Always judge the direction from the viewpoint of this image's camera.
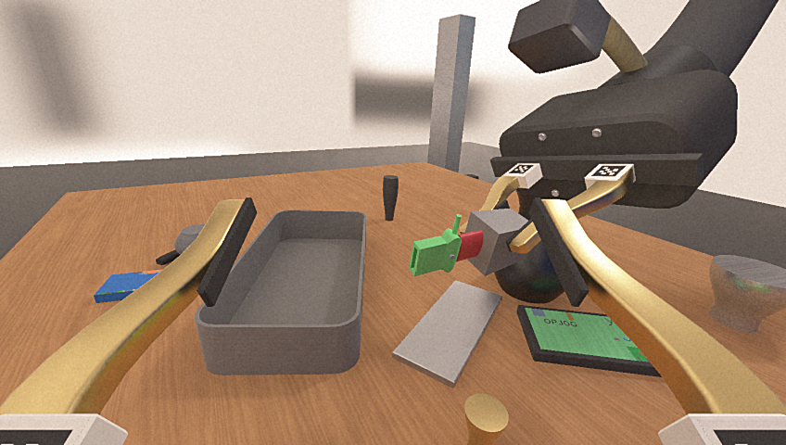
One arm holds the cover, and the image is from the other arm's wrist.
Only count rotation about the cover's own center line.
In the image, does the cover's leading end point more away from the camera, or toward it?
Toward
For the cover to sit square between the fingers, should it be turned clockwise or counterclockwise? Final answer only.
Counterclockwise
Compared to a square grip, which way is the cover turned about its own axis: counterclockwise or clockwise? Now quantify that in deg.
Clockwise, 22°
